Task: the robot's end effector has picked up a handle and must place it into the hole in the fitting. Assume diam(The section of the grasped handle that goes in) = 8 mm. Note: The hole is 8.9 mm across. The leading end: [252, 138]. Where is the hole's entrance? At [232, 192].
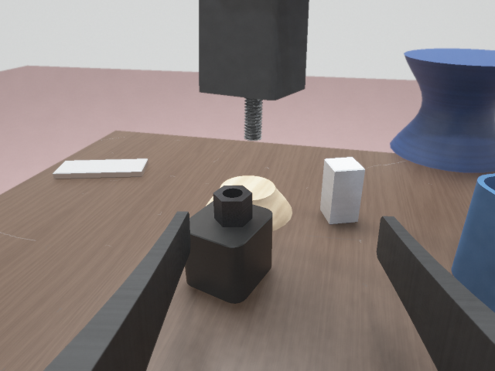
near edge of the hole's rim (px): [232, 197]
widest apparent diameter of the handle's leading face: 18 px
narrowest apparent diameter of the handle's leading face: 5 px
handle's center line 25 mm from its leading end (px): [254, 79]
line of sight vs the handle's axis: 74°
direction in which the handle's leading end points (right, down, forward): [-0.02, 0.92, 0.40]
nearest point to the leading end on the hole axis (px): [231, 146]
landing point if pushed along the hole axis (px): [253, 183]
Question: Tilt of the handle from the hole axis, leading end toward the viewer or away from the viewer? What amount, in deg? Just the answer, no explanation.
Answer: 3° toward
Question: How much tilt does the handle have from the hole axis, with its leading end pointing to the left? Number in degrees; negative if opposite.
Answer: +2
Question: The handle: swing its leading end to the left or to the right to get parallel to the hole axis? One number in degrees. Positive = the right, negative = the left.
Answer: +2
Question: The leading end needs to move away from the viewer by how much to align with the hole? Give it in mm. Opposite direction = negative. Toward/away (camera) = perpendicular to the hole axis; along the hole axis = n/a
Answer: -9.5
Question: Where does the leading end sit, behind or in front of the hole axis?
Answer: behind
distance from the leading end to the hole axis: 13.3 mm
